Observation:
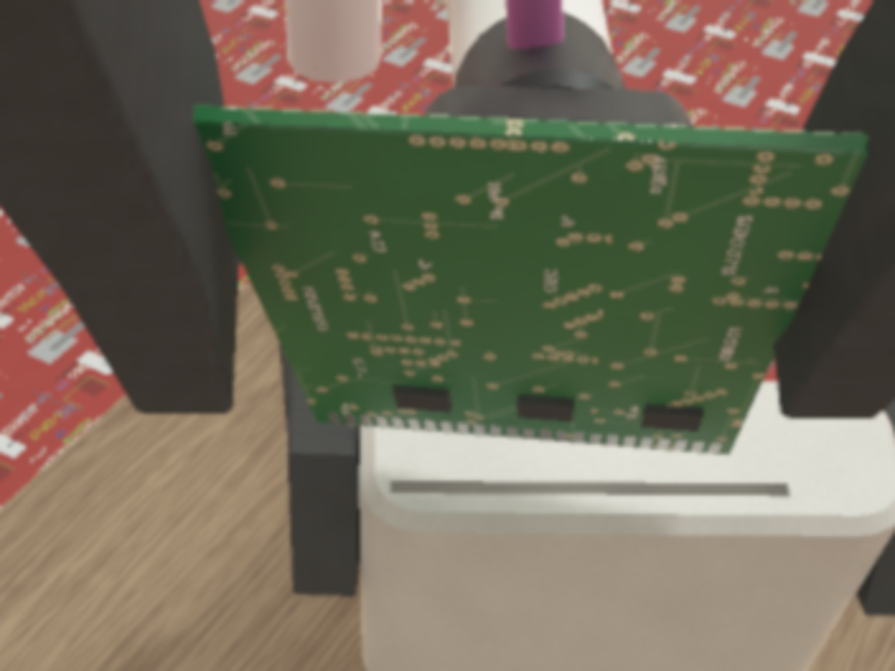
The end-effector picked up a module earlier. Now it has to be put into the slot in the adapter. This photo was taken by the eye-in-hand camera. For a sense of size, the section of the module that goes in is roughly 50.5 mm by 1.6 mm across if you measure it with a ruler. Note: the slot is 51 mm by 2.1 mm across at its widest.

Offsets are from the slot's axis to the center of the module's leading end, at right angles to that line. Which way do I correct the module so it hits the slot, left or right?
right
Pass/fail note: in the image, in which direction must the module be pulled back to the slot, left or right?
Right
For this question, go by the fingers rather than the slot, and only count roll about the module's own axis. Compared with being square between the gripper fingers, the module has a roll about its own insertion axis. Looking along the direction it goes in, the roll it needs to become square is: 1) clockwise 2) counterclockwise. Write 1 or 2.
2
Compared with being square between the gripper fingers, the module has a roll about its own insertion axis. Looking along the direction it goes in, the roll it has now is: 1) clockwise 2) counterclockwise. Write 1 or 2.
1
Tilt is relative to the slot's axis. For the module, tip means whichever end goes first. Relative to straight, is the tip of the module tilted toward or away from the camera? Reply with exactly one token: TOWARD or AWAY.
AWAY
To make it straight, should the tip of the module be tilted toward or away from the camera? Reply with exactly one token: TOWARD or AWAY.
TOWARD
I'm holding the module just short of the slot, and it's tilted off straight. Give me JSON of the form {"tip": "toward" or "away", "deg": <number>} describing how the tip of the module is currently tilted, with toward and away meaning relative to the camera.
{"tip": "away", "deg": 20.4}
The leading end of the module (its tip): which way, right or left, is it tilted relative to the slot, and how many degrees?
Right, 2.8°
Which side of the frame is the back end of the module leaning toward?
Left
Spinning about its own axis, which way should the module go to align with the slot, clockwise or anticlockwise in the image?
It should go anticlockwise.
